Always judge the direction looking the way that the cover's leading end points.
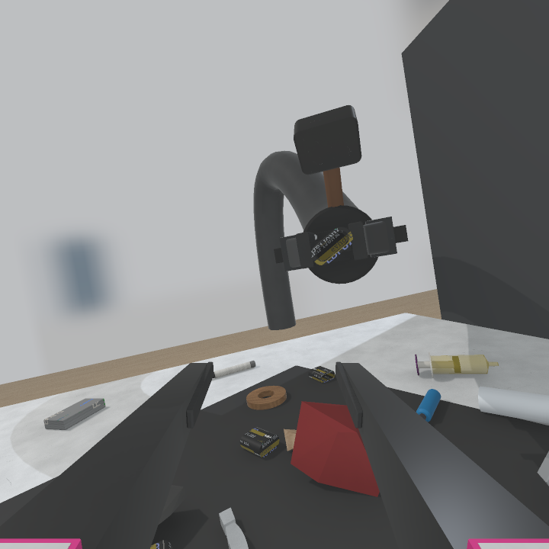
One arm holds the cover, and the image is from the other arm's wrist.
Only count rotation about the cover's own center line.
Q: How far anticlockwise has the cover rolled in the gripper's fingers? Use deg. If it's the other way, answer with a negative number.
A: -30.6
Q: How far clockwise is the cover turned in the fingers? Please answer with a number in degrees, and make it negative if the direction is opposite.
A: 30.6
